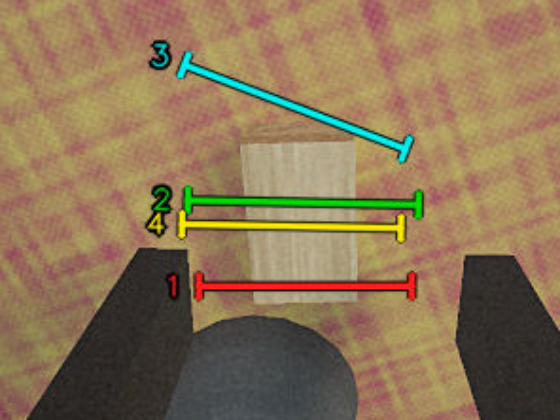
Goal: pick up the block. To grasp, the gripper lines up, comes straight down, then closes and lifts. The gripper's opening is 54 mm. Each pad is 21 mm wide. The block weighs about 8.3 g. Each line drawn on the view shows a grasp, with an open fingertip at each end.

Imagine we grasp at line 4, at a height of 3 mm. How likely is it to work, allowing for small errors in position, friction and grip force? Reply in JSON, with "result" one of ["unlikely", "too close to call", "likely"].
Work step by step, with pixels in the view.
Open fingertips: [182, 224] and [400, 228]
Way in: clear.
The fingers overlap it by 11 mm from their tips.
Width at the pads: 24 mm
Once gripped, the pads press on it head-on.
Weight: about 8.3 g
Center of mass: [303, 211], 6 mm horizontally from the middle of where it's gripped
The pads can hold that.
Answer: {"result": "likely"}
